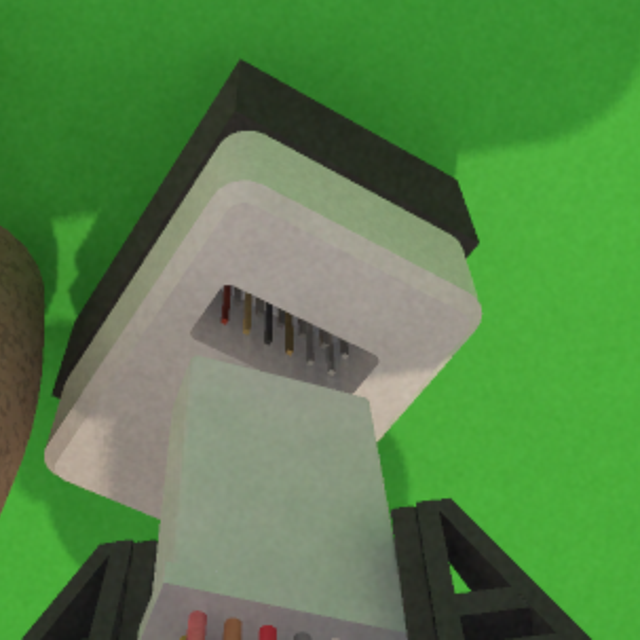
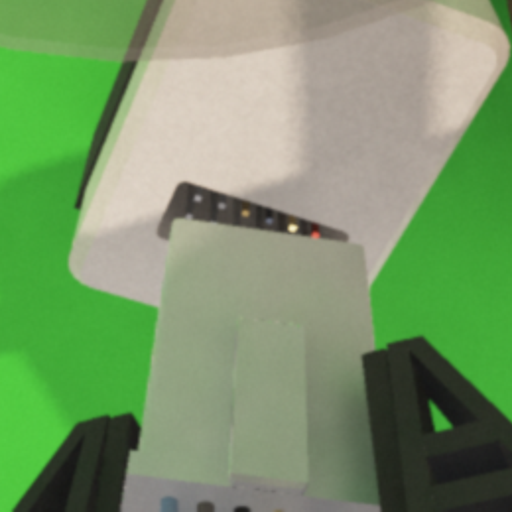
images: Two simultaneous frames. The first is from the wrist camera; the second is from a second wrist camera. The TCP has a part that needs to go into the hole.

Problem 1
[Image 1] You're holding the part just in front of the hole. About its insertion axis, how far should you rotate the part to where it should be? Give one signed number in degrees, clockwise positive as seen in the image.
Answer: +12°
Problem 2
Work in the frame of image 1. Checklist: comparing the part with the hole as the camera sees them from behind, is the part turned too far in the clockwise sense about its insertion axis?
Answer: No
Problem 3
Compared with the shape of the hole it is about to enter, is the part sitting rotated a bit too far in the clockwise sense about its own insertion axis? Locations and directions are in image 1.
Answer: No
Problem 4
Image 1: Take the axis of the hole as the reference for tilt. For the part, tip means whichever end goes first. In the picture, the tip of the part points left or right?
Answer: left
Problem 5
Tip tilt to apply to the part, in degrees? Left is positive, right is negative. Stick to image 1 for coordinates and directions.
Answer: -2°
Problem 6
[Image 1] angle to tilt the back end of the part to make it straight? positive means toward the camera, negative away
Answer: -2°
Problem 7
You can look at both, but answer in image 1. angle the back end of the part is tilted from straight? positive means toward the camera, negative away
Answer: +2°
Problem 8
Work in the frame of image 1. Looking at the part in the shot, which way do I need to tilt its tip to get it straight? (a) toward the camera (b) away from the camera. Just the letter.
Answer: a
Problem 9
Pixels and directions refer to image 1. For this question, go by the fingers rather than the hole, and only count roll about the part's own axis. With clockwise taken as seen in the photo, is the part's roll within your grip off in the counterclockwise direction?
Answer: No
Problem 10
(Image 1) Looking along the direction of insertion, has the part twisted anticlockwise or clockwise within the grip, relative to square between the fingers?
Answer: clockwise
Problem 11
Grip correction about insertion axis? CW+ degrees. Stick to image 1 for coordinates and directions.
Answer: -29°
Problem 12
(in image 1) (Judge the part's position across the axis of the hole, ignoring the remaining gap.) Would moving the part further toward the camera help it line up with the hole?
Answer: Yes
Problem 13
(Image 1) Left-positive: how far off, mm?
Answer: 1.7 mm
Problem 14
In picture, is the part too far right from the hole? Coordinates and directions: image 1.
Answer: No
